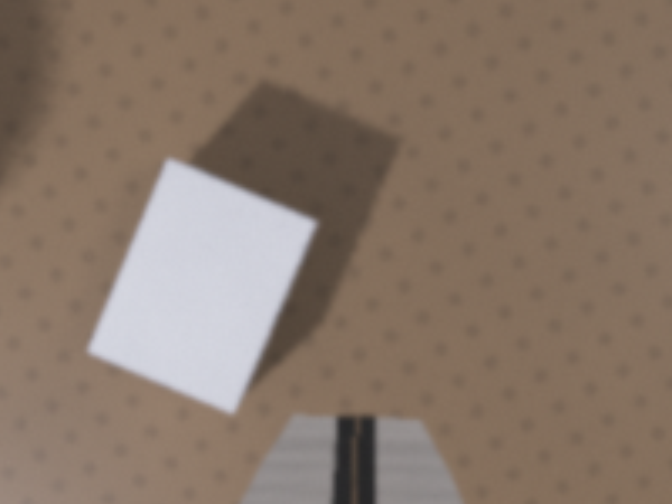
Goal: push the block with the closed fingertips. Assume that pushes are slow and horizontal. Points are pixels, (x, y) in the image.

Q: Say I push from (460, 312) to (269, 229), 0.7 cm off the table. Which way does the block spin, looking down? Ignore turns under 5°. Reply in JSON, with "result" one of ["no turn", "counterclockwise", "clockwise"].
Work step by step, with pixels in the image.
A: In the image, it goes mostly left.
The center of mass is at (208, 283).
The push's line passes above the center of mass.
Pushing left, above the center of mass, turns it counterclockwise.
Answer: {"result": "counterclockwise"}
